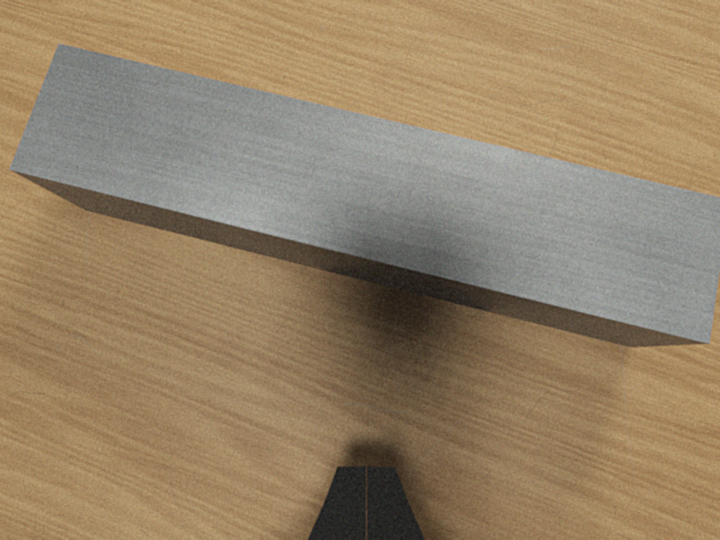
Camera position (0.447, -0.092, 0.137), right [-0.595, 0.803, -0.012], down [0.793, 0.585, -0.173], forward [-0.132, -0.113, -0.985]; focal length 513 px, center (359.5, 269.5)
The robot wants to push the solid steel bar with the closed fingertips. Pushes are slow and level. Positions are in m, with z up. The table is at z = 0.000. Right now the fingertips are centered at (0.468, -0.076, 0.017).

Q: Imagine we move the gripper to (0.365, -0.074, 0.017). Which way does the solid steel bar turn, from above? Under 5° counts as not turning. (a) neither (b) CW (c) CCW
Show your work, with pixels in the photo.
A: The push goes from (366, 484) to (619, 136).
In the photo, it goes mostly up.
The center of mass is at (364, 205).
The push's line passes right of the center of mass.
Pushing up, right of the center of mass, turns it counterclockwise.
Answer: c
